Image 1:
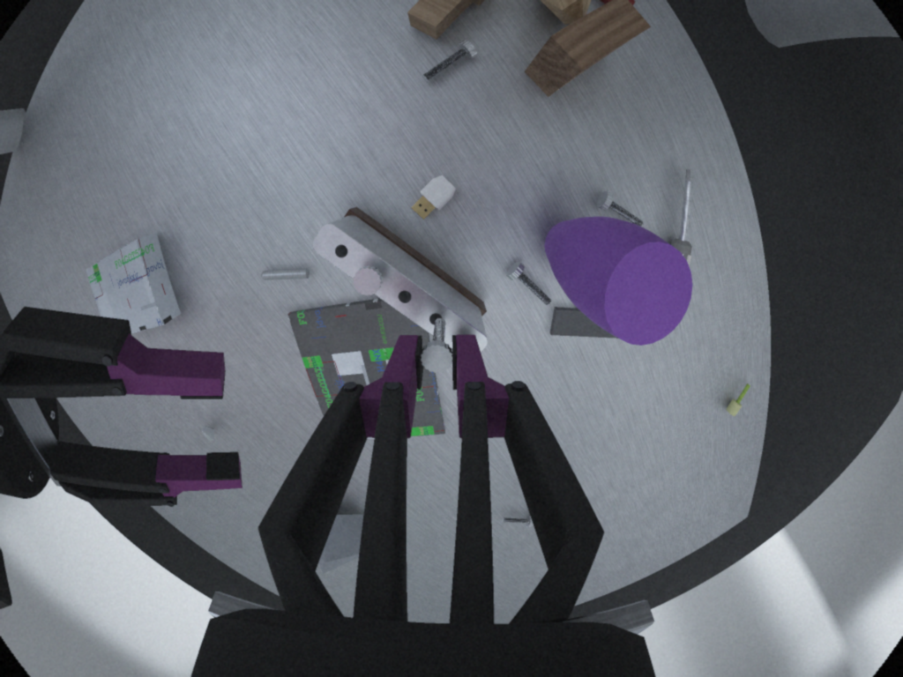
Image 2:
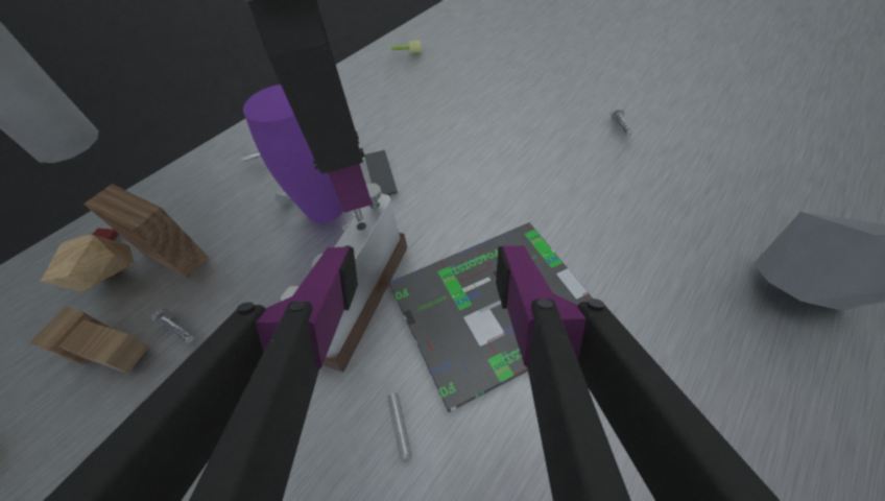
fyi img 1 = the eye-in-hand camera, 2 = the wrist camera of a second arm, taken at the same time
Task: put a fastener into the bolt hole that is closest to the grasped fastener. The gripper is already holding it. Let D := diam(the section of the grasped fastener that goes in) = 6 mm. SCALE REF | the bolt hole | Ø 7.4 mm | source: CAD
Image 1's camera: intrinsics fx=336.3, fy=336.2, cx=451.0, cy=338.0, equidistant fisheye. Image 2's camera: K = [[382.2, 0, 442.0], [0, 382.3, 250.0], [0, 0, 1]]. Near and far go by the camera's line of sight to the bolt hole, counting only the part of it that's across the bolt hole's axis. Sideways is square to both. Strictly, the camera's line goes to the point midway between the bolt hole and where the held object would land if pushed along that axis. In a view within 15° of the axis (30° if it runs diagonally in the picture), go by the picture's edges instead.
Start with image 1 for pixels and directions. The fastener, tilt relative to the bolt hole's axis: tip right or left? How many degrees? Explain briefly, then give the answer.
Tip at (440, 322)
30 mm back along its center line: (437, 349)
If it were straight, that would be at (439, 348)
The difference has a component of 1.4 px left
At about 2.16 px/mm, that's 1.4 / 2.16 = 0.6 mm
Its back end leans asin(0.6 / 30) = 1° that way, so its tip points right
Answer: right, 1°
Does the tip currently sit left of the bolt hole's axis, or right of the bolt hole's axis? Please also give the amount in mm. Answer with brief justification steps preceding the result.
Tip at (440, 322), bolt hole at (435, 319)
Gap along the axis ≈ 4.9 mm
Pushed straight in, it lands at (440, 319)
Its miss has a component of 4.6 px right
Scale that way ≈ 1.8 px/mm
Offset = 4.6 / 1.8 = 2.6 mm
Answer: right, 2.6 mm
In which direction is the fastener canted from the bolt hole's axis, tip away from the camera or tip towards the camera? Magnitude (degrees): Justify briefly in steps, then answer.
If it were straight, the fastener would be seen about 23° from end-on
It's seen about 25° from end-on
Its back end leans 25 - 23 = 2° away from the camera, so its tip points towards the camera
Answer: towards, 2°
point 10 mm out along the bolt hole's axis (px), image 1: (435, 326)
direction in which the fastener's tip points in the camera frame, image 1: [0.01, -0.46, 0.89]
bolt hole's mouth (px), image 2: (361, 226)
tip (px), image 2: (359, 219)
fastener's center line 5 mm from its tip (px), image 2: (357, 214)
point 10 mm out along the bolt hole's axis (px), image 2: (357, 216)
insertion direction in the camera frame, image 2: [0.07, 0.59, 0.80]
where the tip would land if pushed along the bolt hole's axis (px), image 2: (360, 223)
